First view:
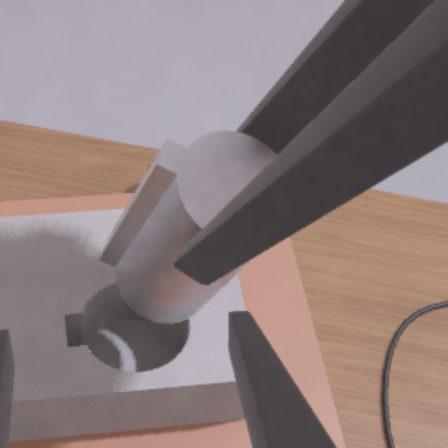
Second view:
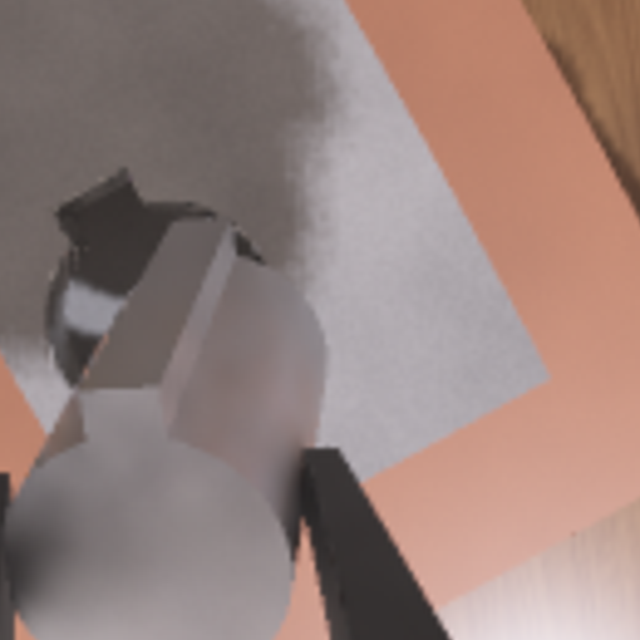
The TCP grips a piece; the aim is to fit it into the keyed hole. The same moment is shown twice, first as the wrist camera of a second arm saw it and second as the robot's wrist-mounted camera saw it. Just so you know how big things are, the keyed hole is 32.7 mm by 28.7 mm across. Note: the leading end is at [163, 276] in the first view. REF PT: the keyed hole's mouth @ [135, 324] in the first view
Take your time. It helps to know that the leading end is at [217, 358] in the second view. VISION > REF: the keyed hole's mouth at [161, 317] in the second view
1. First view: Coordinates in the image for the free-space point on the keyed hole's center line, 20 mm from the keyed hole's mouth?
[138, 280]
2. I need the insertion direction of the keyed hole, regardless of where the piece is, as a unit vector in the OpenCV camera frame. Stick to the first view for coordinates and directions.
[-0.05, 0.49, 0.87]
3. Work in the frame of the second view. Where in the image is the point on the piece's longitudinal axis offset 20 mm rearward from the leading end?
[192, 430]
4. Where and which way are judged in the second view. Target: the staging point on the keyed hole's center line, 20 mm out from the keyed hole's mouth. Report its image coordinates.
[153, 324]
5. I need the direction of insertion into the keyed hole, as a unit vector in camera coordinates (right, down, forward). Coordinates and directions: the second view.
[0.02, -0.19, 0.98]
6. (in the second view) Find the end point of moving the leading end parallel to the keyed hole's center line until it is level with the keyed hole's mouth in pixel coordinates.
[218, 350]
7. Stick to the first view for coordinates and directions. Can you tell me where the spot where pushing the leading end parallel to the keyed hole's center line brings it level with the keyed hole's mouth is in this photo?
[159, 308]
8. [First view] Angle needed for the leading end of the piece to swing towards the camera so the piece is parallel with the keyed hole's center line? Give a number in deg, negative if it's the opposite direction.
+12.1
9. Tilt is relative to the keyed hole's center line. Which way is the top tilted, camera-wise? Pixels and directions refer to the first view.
Toward the camera.
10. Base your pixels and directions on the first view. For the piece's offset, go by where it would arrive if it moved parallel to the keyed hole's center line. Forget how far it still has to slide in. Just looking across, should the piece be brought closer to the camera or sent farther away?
closer
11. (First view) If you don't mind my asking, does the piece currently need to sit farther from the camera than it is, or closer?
closer
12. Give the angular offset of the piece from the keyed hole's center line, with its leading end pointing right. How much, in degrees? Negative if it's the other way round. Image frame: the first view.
-14.6
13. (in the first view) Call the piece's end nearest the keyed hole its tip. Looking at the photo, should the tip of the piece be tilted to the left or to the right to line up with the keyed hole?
To the right.
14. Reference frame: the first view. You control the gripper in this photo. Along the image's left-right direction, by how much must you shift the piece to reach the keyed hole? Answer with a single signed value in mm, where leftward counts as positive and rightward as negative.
+6.0 mm
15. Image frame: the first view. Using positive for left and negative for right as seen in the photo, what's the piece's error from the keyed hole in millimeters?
-6.0 mm
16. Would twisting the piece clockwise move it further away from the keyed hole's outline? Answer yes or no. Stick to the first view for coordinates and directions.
Yes
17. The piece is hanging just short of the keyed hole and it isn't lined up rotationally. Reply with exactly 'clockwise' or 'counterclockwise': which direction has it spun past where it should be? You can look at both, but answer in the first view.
clockwise
